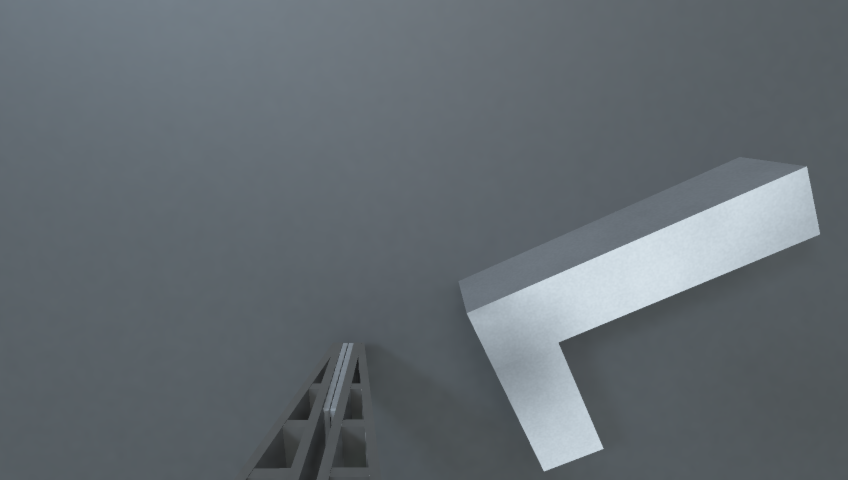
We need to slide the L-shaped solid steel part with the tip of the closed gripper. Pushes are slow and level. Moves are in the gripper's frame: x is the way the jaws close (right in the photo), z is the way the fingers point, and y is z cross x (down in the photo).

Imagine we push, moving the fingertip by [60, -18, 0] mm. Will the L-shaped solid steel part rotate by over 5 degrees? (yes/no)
no

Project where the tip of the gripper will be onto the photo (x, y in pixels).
[540, 307]

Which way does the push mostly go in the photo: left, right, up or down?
right

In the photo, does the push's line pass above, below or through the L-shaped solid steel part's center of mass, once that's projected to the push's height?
Through it
